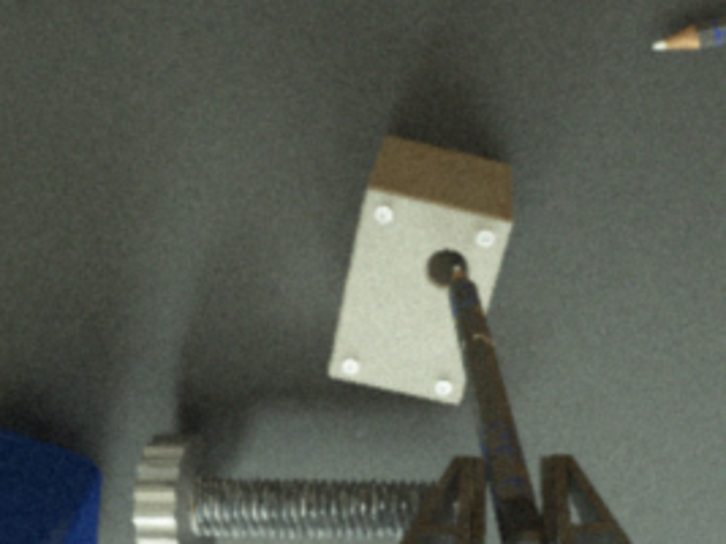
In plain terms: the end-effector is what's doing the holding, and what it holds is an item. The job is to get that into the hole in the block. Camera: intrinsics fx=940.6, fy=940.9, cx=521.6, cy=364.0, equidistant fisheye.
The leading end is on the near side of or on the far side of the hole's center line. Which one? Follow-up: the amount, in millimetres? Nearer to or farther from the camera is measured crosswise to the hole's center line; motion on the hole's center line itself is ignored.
1 mm to the near side
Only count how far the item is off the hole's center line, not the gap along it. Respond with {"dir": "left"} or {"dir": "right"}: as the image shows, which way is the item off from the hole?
{"dir": "right"}
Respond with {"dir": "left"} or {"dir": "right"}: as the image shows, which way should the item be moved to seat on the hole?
{"dir": "left"}
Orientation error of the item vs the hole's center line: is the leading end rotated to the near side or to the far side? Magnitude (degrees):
2° to the far side
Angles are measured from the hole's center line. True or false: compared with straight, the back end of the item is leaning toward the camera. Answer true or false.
true
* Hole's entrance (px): [447, 268]
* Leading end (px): [456, 268]
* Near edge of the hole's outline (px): [449, 249]
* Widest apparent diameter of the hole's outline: 42 px
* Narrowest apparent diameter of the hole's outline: 38 px
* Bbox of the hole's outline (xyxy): [426, 249, 468, 287]
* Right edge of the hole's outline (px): [468, 270]
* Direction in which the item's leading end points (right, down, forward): [-0.16, -0.51, 0.85]
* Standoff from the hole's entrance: 2 mm
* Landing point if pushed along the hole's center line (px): [457, 265]
